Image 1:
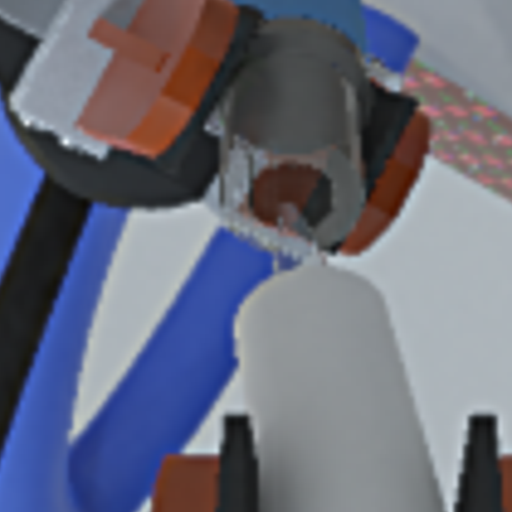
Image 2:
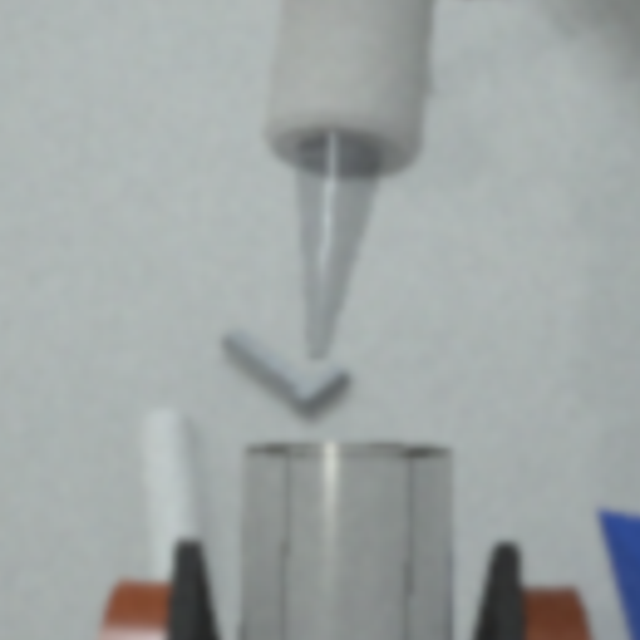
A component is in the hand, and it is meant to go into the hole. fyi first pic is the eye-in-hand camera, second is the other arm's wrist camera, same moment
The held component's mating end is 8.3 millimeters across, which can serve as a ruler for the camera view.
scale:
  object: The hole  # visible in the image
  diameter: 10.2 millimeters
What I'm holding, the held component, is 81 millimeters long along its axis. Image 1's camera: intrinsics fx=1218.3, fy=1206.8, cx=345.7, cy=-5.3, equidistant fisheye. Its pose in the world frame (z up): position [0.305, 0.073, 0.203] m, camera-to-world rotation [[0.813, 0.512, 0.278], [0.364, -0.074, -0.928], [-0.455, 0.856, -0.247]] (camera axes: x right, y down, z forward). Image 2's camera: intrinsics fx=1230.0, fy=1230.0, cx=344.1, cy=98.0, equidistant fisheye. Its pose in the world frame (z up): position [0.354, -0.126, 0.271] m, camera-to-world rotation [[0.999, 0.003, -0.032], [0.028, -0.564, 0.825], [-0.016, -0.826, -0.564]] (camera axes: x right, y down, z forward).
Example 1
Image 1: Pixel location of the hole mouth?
(291, 198)

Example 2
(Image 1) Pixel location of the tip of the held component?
(287, 207)

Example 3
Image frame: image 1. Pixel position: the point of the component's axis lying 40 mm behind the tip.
(344, 477)

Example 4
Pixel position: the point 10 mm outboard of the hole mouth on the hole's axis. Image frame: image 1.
(291, 250)

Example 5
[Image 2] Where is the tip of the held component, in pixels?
(316, 357)

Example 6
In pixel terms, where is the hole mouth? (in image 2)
(348, 451)

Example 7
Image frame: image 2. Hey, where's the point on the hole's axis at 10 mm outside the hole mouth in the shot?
(350, 332)

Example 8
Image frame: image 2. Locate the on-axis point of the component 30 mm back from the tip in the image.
(352, 48)

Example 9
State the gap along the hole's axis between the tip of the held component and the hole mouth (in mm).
8 mm

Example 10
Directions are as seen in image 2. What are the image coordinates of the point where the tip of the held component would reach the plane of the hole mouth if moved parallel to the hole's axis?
(315, 454)

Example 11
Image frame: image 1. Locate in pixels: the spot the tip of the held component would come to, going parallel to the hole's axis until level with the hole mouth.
(288, 165)

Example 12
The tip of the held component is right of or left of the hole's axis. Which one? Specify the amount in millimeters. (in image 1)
0 mm

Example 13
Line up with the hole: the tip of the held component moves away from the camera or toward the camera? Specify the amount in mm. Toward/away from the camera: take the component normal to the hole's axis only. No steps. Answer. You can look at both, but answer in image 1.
away, 5 mm

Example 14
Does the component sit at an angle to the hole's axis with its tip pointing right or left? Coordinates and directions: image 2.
left

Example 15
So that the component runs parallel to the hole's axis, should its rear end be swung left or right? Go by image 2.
left
